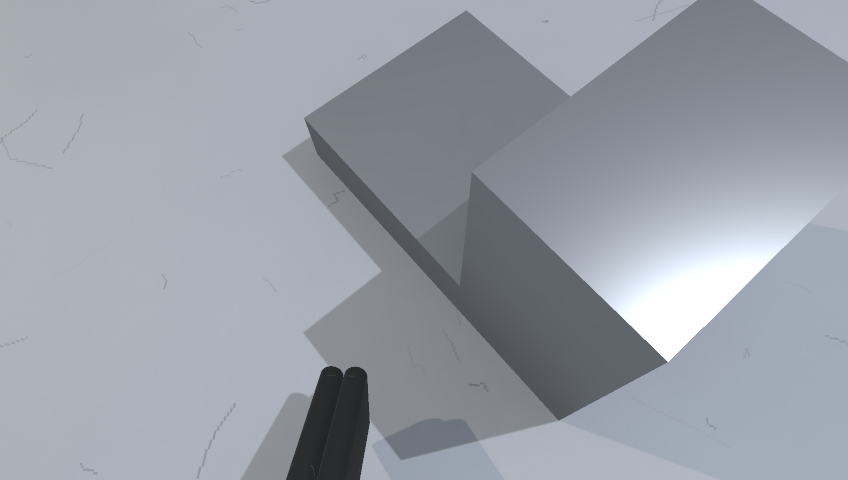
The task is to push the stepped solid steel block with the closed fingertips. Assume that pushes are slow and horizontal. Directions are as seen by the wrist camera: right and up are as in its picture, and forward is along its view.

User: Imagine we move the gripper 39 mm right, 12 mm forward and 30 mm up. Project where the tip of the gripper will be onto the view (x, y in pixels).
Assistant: (531, 247)

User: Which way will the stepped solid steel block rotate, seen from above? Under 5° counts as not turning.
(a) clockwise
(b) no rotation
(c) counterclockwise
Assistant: b

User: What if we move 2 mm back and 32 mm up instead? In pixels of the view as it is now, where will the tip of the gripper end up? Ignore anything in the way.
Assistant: (346, 234)

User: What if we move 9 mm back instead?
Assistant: (338, 412)

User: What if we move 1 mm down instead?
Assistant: (346, 403)

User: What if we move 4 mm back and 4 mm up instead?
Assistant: (343, 385)
